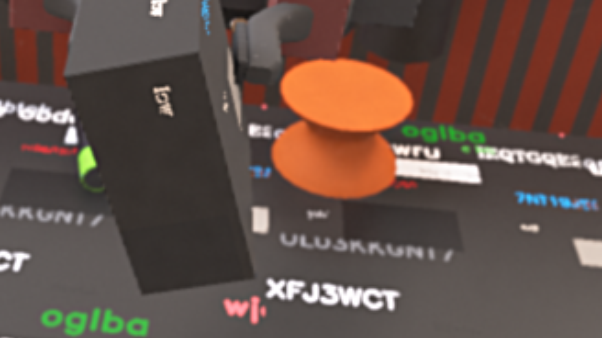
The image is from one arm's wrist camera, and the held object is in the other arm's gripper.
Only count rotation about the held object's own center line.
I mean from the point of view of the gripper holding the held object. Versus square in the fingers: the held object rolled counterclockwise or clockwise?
clockwise

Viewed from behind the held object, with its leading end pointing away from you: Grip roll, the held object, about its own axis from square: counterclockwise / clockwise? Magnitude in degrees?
clockwise, 19 degrees

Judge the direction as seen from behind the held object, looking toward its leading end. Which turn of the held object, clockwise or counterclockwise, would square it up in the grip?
counterclockwise
